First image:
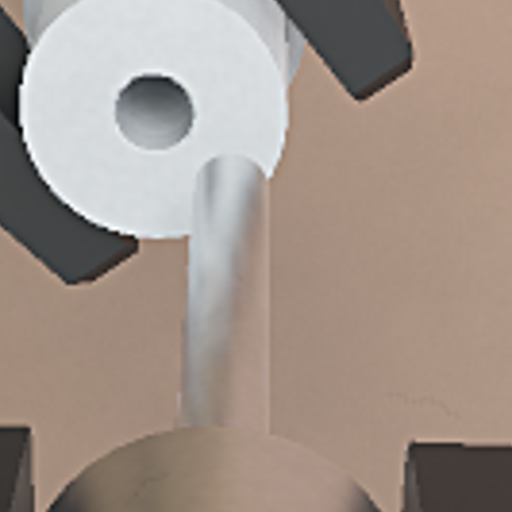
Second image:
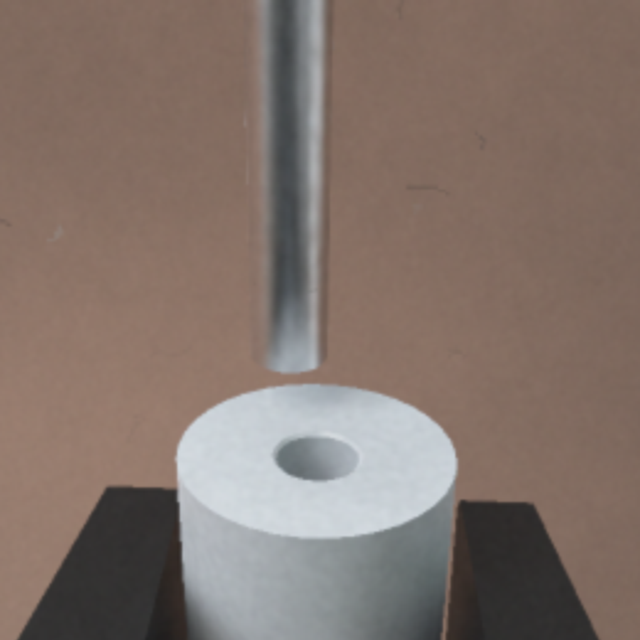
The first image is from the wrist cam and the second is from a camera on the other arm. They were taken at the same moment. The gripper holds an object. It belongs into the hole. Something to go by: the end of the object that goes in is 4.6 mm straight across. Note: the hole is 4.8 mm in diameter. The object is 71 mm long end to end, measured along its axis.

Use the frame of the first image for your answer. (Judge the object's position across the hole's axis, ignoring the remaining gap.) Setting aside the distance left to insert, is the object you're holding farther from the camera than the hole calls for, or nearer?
Farther

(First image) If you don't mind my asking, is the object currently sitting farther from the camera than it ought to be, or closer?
farther

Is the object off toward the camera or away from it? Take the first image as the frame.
away

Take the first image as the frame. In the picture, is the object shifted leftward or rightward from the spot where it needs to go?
It's shifted rightward.

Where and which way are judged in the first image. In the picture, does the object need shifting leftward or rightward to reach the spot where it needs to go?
It needs shifting leftward.
